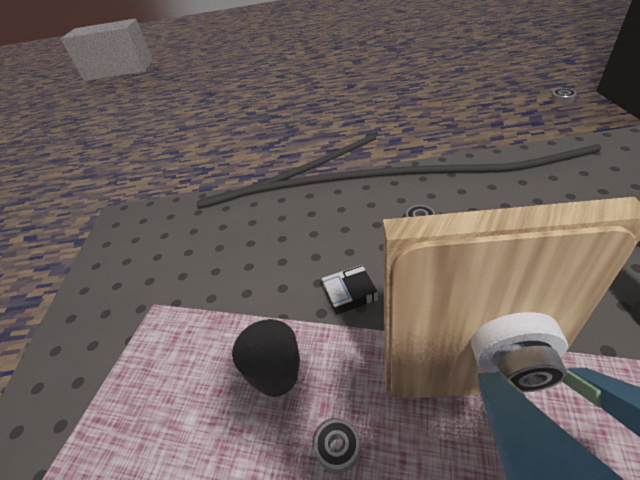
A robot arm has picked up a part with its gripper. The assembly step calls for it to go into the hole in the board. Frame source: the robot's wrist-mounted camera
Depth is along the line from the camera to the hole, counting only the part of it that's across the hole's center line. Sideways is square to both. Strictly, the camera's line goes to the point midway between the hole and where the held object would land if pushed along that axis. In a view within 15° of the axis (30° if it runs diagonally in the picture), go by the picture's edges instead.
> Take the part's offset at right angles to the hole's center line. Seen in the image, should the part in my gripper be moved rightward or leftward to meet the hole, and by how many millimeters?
Leftward, 1.2 mm
